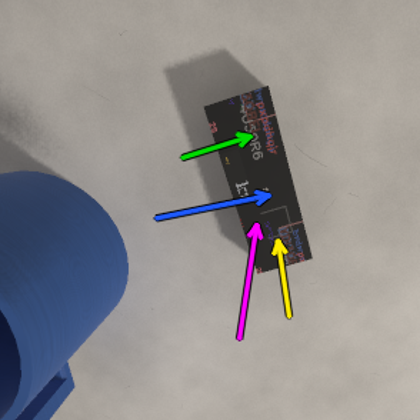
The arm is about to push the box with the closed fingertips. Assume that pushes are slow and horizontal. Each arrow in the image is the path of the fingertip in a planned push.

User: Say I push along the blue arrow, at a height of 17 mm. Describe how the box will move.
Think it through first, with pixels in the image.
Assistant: The push goes from (156, 218) to (268, 195).
In the image, it goes mostly right.
The center of mass is at (263, 185).
The push's line passes below the center of mass.
Pushing right, below the center of mass, turns it counterclockwise.
Answer: It slides, and turns counterclockwise by about 20° (seen from above).
